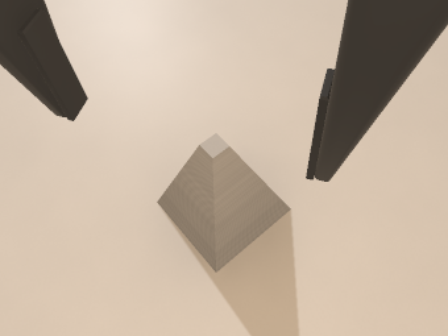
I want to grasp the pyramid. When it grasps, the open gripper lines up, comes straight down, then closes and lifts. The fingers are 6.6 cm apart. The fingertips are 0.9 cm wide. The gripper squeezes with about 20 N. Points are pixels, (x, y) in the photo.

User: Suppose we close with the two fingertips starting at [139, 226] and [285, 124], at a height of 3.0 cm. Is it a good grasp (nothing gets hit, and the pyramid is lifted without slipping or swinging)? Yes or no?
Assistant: Yes
